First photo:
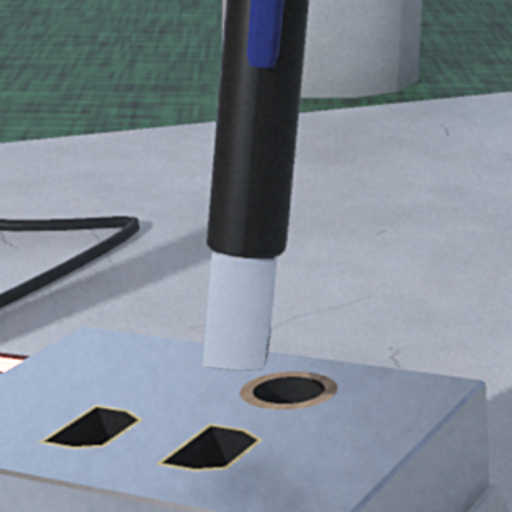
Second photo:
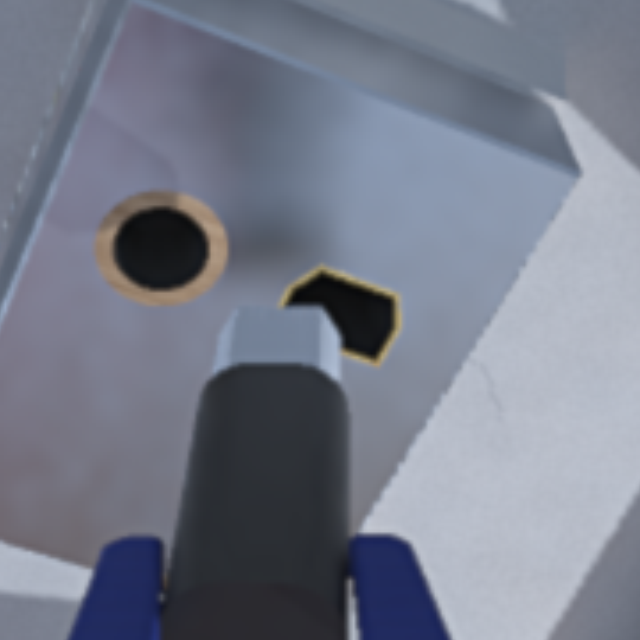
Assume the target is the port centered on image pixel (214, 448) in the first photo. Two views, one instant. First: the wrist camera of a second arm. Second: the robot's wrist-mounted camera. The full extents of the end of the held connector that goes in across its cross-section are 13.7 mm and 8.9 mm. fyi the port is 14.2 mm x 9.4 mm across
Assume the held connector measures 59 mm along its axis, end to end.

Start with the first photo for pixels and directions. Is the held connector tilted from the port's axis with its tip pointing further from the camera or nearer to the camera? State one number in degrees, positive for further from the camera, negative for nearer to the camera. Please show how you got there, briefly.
If it were straight, the held connector would be seen about 69° from end-on
It's seen about 73° from end-on
Its back end leans 73 - 69 = 4° further from the camera, so its tip points nearer to the camera
Answer: -4

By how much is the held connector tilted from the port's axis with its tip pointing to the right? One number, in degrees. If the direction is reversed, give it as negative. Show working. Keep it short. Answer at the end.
Tip at (237, 357)
30 mm back along its center line: (254, 160)
If it were straight, that would be at (222, 163)
The difference has a component of 32.1 px to the right
At about 6.87 px/mm, that's 32.1 / 6.87 = 4.7 mm
Its back end leans asin(4.7 / 30) = 9° that way, so its tip points to the left
Answer: -9

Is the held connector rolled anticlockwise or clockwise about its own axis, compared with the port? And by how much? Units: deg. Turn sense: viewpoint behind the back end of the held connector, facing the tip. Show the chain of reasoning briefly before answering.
Across its tip, its midline runs from (207, 354) to (266, 361)
Matched to the port, that would run from (211, 351) to (263, 364)
So it's rolled about 24° anticlockwise
Answer: anticlockwise, 24 deg

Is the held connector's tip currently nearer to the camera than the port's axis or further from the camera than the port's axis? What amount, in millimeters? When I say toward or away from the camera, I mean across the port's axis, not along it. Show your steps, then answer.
The first photo: tip at (237, 357), port at (214, 448)
The second photo: tip at (279, 341), port at (341, 314)
Let g be the gap along the axis, d the offset away from the first photo's camera, and s the offset to the right in the first photo
s ≈ 4.4 mm
In the first photo it looks 13.1 mm out along the axis: 0.91 g + 0.41 d = 13.1
In the second photo it looks -7.5 mm across the axis (right is positive): -1.0 d + 0.03 s = -7.5
Solving: g = 11.0 mm, d = 7.6 mm
Answer: further, 7.6 mm
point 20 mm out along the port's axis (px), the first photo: (203, 319)
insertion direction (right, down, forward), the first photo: [0.07, 0.97, 0.24]
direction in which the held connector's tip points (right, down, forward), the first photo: [-0.08, 0.98, 0.17]
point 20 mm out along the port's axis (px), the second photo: (356, 409)
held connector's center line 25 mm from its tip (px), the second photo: (270, 445)
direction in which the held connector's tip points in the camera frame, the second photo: [0.07, -0.47, 0.88]
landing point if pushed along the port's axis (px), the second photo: (274, 292)
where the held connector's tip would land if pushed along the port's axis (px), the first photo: (242, 425)

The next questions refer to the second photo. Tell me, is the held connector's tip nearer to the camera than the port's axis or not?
yes
